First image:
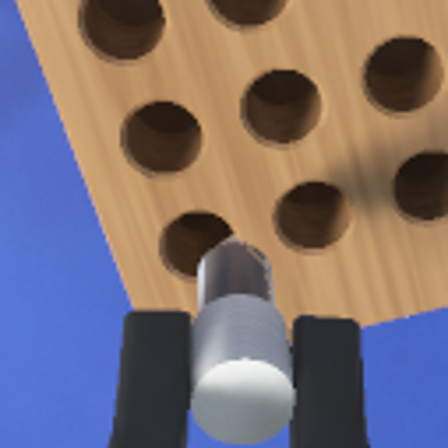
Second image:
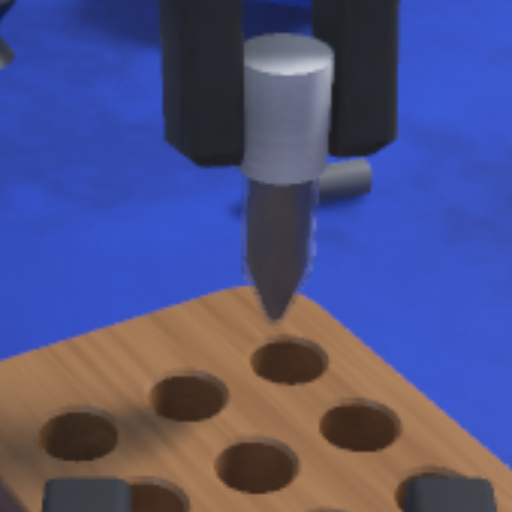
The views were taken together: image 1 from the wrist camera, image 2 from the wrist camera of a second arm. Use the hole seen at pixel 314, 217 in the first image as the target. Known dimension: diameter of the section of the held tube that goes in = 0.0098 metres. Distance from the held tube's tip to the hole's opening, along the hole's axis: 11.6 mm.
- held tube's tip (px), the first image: (232,244)
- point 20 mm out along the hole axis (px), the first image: (322,280)
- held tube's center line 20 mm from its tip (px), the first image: (237,318)
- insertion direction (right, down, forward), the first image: [-0.05, -0.51, 0.86]
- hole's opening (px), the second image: (186,394)
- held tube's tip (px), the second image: (274,320)
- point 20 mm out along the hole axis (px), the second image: (191,274)
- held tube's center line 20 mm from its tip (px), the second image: (279,190)
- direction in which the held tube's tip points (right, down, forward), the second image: [-0.02, 0.76, 0.65]
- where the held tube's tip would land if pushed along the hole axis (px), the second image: (268,388)
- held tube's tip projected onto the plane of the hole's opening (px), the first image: (232,209)

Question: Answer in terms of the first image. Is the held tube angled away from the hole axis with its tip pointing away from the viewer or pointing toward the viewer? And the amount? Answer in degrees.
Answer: 2° toward

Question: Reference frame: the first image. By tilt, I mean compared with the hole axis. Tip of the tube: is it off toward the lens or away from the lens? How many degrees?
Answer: Toward the lens, 2°

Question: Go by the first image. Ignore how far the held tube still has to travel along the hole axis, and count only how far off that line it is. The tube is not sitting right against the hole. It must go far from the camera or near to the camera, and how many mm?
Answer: Far from the camera, by 2.1 mm.

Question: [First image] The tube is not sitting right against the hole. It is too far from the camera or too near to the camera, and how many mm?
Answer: Too near to the camera, by 2.1 mm.

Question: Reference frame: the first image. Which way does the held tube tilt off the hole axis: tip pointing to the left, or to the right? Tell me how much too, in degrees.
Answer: 2° left

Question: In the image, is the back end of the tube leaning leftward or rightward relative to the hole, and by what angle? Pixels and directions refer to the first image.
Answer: Rightward, 2°

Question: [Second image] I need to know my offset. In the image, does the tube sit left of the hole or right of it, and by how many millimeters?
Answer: Right of it, 11.6 mm

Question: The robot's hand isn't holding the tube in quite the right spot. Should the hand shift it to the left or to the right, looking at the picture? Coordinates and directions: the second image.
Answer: It should shift it to the left.
